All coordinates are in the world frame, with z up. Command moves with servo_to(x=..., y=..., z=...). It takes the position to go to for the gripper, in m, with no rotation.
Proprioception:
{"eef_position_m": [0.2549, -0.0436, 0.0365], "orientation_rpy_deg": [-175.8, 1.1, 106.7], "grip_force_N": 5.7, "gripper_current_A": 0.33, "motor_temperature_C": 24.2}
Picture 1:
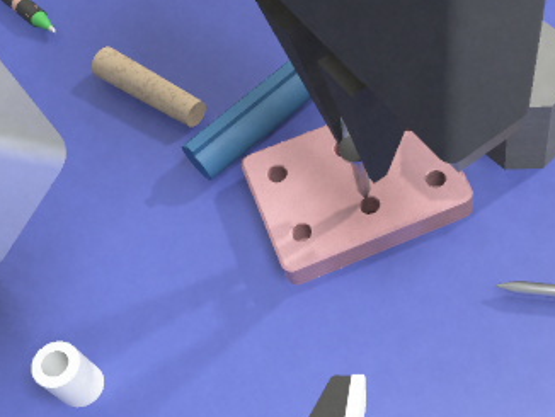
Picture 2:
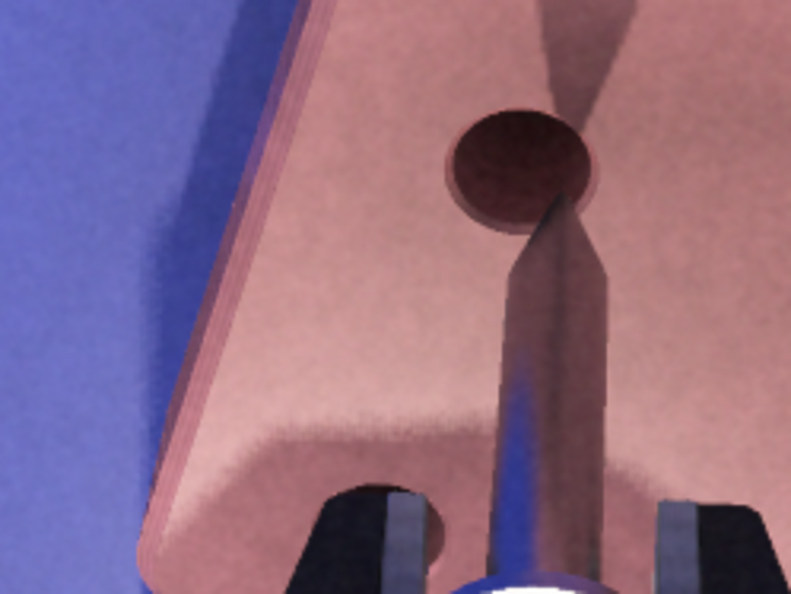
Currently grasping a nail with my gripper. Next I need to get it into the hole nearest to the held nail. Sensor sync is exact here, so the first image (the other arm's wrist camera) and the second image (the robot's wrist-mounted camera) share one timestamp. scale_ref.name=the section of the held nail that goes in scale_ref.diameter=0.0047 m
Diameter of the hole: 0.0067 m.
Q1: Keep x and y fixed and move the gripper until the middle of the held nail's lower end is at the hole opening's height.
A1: servo_to(x=0.2549, y=-0.0436, z=0.0349)

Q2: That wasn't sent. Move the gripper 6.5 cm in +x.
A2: servo_to(x=0.3199, y=-0.0436, z=0.0365)
